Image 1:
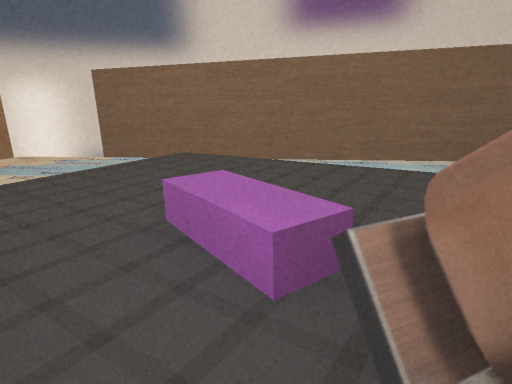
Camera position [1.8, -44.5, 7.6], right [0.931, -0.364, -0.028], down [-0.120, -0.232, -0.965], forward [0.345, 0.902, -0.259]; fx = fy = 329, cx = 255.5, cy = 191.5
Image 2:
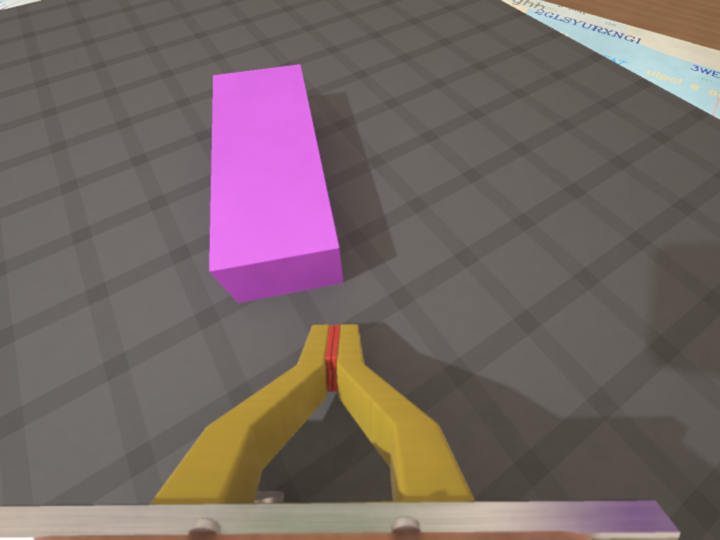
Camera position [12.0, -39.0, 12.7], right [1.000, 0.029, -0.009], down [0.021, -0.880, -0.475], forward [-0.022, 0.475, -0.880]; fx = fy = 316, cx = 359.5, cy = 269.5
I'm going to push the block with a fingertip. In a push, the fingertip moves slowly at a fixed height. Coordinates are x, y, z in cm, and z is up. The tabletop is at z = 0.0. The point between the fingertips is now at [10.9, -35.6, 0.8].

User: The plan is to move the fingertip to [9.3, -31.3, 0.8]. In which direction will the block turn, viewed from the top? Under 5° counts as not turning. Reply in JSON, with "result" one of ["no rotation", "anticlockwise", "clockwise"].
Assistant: {"result": "no rotation"}
